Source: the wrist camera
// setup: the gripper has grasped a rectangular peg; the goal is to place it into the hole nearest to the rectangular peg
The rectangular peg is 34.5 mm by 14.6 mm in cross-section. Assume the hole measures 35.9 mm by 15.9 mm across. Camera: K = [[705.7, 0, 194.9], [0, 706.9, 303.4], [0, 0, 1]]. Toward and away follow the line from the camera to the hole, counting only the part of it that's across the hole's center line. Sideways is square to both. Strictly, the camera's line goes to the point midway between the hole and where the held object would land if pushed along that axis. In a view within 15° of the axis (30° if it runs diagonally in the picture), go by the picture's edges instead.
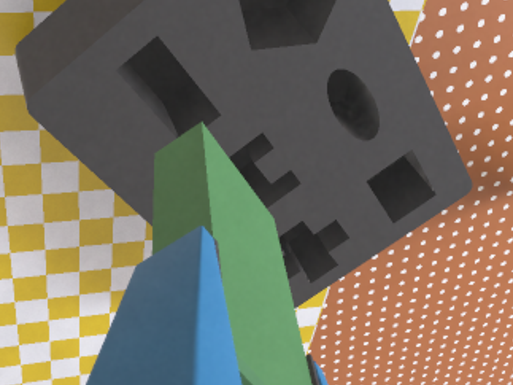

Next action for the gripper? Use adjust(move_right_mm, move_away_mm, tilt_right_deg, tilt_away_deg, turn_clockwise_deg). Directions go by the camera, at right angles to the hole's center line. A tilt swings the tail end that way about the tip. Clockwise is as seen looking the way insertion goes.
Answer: adjust(0.0, 0.6, 10, 13, -1)
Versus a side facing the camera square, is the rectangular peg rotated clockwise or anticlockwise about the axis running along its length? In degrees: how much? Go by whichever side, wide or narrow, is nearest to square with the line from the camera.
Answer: anticlockwise, 28°
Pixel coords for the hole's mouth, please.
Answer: [171, 93]
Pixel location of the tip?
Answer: [216, 184]
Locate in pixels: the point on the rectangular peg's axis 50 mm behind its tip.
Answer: [229, 302]
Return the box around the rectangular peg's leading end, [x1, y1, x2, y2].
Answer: [161, 125, 267, 237]
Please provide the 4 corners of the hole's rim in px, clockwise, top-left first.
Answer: [115, 70], [157, 35], [221, 115], [182, 144]
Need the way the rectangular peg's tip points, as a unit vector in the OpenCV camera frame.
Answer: [-0.03, -0.62, 0.78]
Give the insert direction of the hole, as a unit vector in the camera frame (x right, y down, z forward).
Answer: [-0.27, -0.70, 0.66]
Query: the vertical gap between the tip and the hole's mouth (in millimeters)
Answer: 49 mm
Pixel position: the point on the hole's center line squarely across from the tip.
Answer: [217, 186]
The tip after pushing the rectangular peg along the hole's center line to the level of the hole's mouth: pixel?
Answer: [170, 92]
